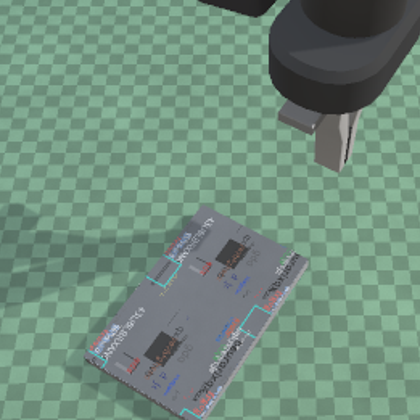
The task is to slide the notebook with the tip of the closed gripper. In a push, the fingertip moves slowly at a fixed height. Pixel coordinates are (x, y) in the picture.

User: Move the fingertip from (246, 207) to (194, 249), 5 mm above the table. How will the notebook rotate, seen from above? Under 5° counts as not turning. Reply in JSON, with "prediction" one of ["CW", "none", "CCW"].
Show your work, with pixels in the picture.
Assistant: In the picture, it goes mostly left.
The center of mass is at (201, 309).
The push's line passes above the center of mass.
Pushing left, above the center of mass, turns it counterclockwise.
Answer: {"prediction": "CCW"}
